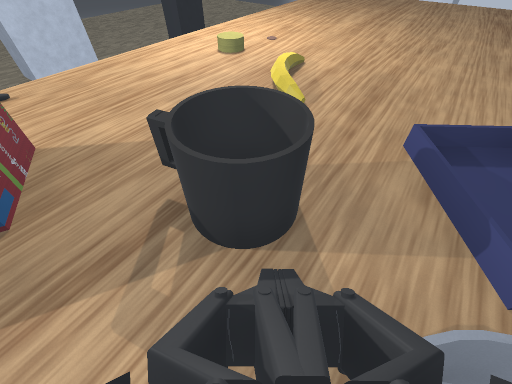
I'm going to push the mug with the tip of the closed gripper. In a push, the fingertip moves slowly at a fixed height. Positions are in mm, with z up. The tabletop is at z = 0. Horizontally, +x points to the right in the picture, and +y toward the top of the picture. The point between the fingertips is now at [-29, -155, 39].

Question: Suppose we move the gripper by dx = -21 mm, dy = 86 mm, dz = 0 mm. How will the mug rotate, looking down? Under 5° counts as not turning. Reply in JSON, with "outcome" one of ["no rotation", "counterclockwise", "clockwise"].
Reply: {"outcome": "no rotation"}

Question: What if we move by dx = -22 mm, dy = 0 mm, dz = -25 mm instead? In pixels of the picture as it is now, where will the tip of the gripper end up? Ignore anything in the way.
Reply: [231, 311]

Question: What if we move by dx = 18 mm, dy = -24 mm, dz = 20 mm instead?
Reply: [339, 340]

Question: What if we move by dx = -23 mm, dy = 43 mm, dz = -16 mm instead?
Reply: [233, 233]

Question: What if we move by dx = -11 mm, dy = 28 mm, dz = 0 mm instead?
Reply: [254, 240]

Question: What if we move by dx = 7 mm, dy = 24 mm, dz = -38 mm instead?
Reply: [282, 277]

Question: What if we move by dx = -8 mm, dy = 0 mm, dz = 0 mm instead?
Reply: [259, 292]

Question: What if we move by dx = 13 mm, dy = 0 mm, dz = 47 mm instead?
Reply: [327, 233]
